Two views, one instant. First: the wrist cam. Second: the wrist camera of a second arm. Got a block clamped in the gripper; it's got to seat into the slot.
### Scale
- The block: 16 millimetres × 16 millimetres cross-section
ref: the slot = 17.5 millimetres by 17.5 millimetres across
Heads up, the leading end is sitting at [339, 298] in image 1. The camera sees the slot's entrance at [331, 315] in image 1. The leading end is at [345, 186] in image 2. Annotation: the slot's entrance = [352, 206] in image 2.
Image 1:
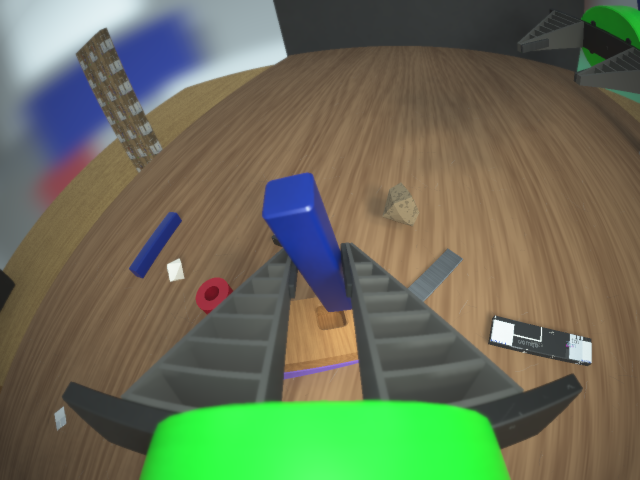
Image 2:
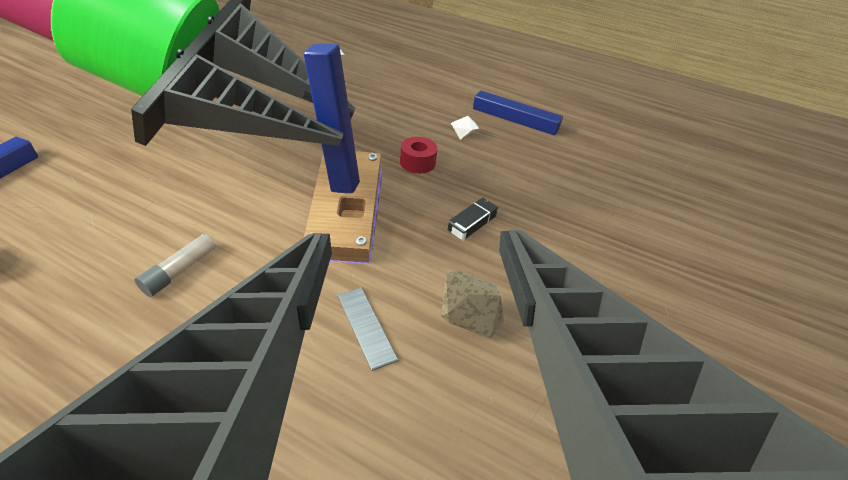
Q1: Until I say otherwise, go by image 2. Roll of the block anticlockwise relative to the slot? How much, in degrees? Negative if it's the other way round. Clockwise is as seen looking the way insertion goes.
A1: -10

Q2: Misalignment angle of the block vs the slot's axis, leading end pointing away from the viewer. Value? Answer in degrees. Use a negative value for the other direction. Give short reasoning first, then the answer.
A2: Leading end at [345, 186]
50 mm back along its center line: [333, 114]
If it were straight, that would be at [341, 127]
The difference has a component of 16.0 px away from the viewer
At about 1.16 px/mm, that's 16.0 / 1.16 = 13.8 mm
Its rear end leans asin(13.8 / 50) = 16° that way, so its leading end points toward the viewer
Answer: -16

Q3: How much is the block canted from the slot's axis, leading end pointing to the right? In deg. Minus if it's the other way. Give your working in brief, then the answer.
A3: Leading end at [345, 186]
50 mm back along its center line: [333, 114]
If it were straight, that would be at [341, 127]
The difference has a component of 7.5 px to the left
At about 1.76 px/mm, that's 7.5 / 1.76 = 4.3 mm
Its rear end leans asin(4.3 / 50) = 5° that way, so its leading end points to the right
Answer: 5

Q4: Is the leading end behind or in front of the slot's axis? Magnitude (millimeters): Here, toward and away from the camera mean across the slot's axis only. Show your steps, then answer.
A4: Image 2: leading end at [345, 186], slot at [352, 206]
Image 1: leading end at [339, 298], slot at [331, 315]
Let g be the gap along the axis, d the offset away from image 2's camera, and s the offset to the right in image 2
s ≈ -3.5 mm
In image 2 it looks 13.0 mm out along the axis: 0.64 g + 0.77 d + 0.01 s = 13.0
In image 1 it looks 9.8 mm out along the axis: 0.47 g - 0.36 d + 0.8 s = 9.8
Solving: g = 24.3 mm, d = -3.3 mm
Answer: In front, 3.3 mm
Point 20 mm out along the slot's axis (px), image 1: [332, 298]
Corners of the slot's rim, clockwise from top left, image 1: [315, 305], [341, 301], [347, 324], [320, 329]
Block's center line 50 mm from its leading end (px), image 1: [318, 255]
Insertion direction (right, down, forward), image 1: [0.01, 0.68, 0.74]
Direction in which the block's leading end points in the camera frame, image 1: [0.23, 0.52, 0.82]
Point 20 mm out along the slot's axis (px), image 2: [351, 187]
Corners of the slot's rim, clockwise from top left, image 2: [341, 196], [366, 198], [363, 217], [337, 215]
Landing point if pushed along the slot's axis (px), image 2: [347, 210]
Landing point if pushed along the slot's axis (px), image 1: [337, 317]
